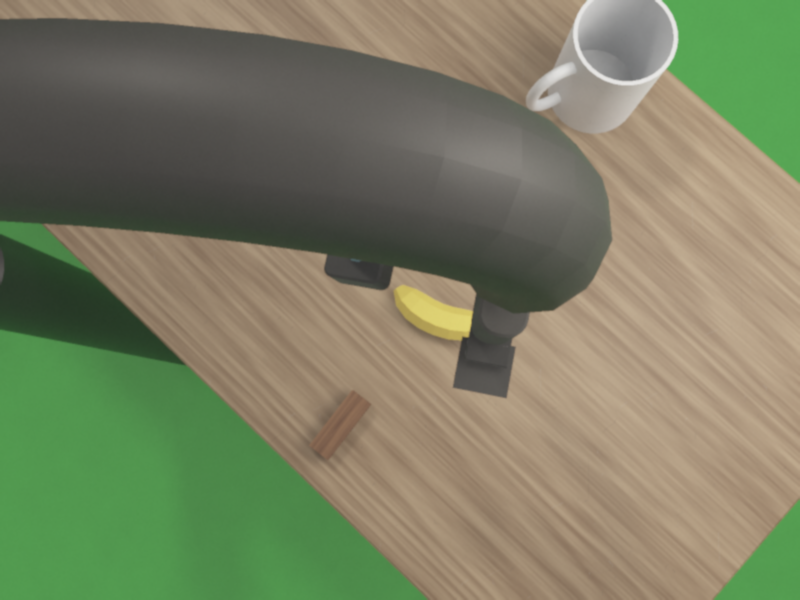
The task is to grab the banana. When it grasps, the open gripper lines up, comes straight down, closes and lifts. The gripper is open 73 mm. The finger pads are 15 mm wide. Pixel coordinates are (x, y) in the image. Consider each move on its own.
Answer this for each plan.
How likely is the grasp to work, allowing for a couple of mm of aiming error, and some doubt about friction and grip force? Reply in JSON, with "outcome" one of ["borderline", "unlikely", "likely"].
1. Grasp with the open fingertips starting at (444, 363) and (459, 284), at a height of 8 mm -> {"outcome": "likely"}
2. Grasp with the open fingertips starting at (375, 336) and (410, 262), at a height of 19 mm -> {"outcome": "unlikely"}
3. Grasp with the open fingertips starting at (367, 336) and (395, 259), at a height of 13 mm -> {"outcome": "unlikely"}
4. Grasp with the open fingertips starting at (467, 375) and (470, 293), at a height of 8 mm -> {"outcome": "likely"}
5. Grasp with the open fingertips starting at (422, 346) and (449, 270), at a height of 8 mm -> {"outcome": "likely"}
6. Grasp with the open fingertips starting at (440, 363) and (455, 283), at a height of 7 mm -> {"outcome": "likely"}
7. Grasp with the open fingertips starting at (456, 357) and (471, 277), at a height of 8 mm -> {"outcome": "likely"}
